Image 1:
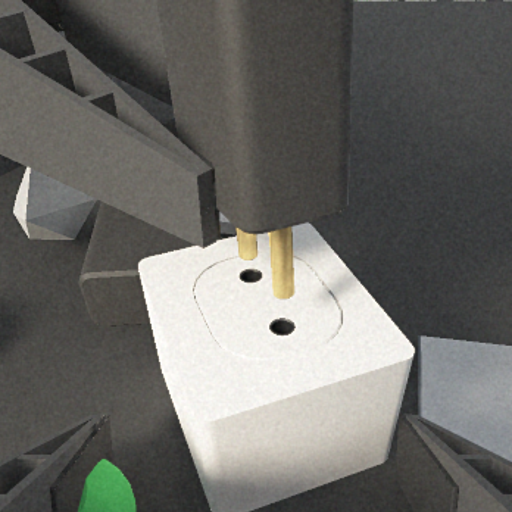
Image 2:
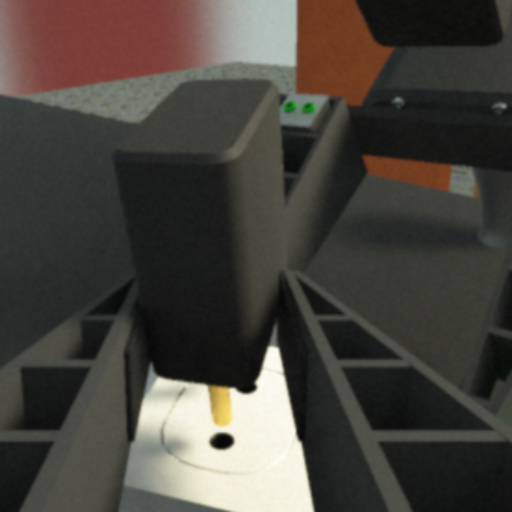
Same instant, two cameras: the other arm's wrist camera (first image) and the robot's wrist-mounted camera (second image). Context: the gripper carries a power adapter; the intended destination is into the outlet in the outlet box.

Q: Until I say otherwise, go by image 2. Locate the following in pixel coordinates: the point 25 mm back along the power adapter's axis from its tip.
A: (223, 296)

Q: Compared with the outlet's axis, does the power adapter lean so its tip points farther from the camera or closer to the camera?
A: Farther

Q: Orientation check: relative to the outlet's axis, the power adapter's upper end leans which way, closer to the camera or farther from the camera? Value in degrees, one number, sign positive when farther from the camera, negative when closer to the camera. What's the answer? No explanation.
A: -8

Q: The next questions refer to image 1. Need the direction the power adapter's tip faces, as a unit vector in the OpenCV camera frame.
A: [0.08, 0.79, 0.60]

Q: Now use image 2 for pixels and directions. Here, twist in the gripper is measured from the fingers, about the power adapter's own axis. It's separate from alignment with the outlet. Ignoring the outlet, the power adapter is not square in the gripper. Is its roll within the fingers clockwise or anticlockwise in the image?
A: Clockwise

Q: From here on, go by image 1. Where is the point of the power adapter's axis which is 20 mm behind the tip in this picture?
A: (258, 183)

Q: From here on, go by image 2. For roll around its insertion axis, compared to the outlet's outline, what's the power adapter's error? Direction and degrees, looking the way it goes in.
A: Counterclockwise 2°

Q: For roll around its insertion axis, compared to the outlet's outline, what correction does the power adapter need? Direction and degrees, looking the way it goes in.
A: Clockwise 2°

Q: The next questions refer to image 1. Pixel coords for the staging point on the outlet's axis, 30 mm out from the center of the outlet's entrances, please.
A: (262, 174)

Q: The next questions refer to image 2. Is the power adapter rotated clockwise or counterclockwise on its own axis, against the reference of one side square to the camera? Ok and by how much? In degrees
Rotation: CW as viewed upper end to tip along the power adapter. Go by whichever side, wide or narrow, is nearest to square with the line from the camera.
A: 19° clockwise

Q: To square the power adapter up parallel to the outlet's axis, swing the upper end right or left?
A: Right

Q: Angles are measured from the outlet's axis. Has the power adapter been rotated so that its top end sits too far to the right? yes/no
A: no

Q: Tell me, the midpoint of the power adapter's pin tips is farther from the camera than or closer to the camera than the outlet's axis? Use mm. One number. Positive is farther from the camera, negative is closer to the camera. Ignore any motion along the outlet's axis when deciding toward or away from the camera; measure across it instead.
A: 0

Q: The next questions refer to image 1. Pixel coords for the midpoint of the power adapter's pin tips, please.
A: (265, 275)

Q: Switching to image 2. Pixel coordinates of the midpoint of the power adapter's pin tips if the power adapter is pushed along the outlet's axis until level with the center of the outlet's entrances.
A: (234, 412)

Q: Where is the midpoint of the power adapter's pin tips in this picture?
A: (233, 386)

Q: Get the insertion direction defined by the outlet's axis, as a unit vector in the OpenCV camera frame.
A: [0.04, 0.94, 0.34]

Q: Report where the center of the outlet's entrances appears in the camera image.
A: (234, 412)

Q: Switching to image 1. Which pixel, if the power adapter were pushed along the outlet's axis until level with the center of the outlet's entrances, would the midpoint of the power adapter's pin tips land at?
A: (265, 299)

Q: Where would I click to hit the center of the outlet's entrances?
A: (265, 299)

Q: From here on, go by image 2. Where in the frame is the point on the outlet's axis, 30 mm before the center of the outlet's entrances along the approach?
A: (230, 294)
